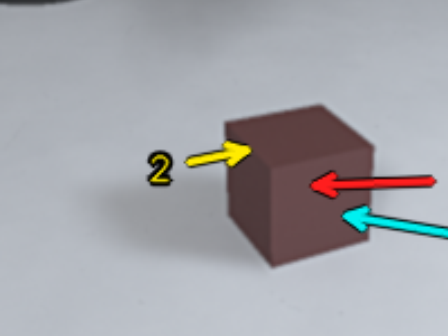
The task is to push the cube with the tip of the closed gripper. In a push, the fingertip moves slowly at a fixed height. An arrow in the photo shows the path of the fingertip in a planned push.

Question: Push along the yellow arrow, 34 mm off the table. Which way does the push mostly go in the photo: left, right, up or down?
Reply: right

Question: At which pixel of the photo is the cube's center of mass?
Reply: (297, 182)

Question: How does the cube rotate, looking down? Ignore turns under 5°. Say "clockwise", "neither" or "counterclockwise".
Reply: clockwise
